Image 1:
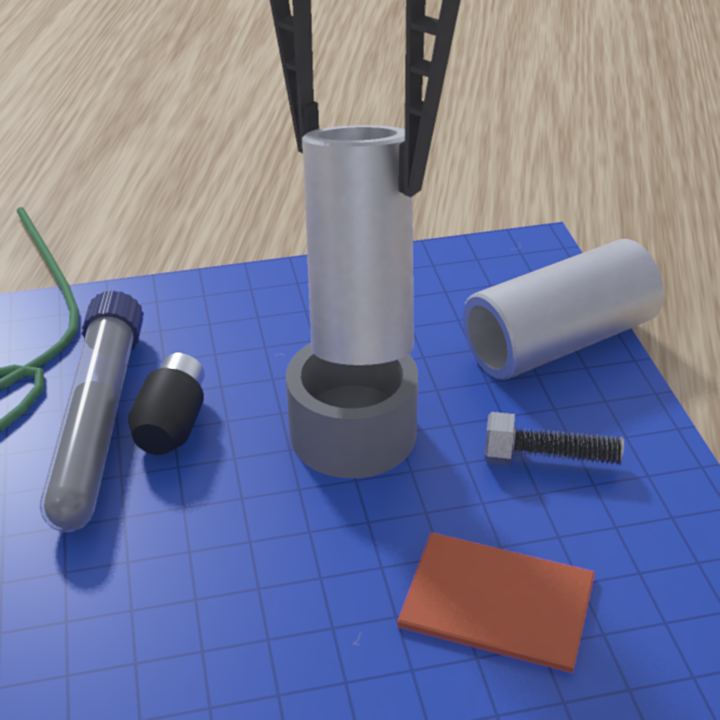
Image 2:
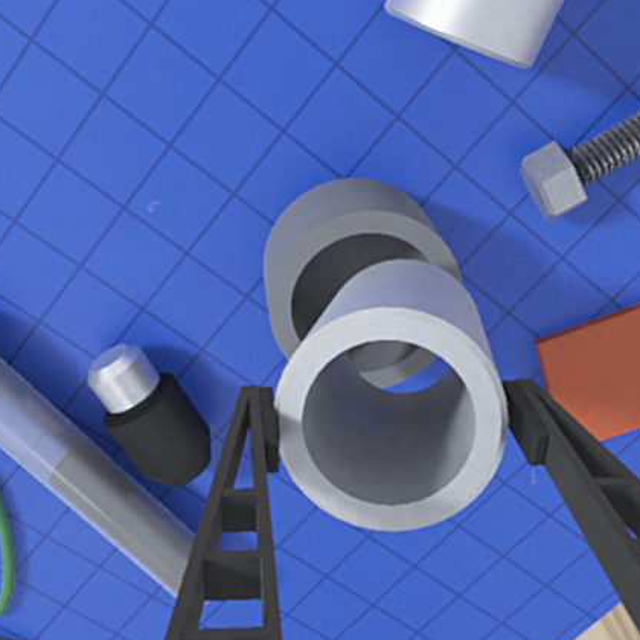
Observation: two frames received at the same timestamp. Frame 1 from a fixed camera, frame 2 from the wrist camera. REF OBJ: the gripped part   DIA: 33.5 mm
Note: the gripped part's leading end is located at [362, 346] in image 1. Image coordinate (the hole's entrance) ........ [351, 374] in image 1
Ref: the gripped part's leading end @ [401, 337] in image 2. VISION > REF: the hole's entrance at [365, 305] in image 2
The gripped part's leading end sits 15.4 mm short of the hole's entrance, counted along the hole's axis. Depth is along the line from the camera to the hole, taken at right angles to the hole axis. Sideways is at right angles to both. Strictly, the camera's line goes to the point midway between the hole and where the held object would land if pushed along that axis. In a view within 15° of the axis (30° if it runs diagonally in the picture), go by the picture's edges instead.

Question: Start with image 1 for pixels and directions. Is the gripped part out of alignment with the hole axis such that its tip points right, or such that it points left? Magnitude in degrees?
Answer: 1 deg right
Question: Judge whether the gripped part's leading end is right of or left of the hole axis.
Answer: right
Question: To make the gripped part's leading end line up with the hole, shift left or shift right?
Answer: left
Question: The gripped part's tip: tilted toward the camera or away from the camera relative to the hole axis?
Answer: toward
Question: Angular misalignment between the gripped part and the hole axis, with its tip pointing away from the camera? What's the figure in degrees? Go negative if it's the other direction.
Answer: -19
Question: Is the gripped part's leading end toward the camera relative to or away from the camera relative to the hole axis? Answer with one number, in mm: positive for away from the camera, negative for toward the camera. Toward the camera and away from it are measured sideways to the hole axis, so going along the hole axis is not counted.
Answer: -4.4
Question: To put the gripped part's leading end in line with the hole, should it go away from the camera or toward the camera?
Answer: away
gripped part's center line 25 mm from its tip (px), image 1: [360, 272]
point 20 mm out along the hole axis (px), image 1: [351, 327]
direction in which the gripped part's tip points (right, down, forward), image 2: [0.19, -0.23, 0.95]
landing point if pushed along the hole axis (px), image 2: [389, 309]
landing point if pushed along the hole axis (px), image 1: [362, 382]
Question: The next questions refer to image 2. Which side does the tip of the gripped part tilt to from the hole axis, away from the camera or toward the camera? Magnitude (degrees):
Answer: 18 deg away
